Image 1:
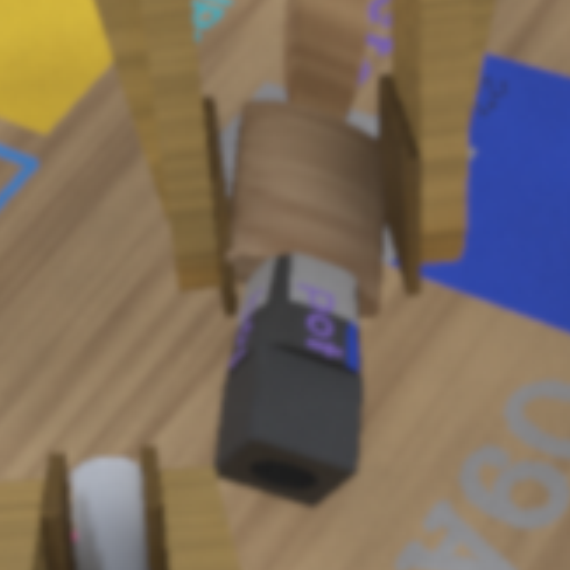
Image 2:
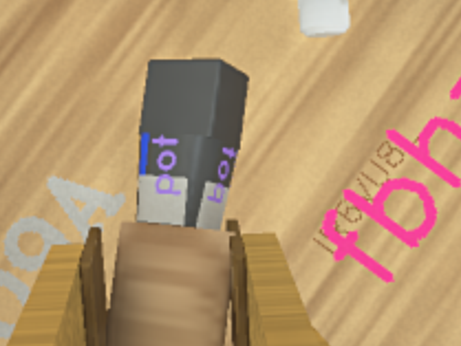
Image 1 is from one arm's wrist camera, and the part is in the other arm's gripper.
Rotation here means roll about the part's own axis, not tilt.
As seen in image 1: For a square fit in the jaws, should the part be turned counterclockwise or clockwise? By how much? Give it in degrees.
28° counterclockwise
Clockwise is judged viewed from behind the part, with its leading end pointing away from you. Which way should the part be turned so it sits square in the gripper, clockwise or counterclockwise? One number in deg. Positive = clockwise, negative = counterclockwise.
28
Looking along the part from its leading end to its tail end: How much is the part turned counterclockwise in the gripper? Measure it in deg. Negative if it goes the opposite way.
-28
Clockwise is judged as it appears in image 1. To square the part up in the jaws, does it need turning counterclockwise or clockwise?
counterclockwise
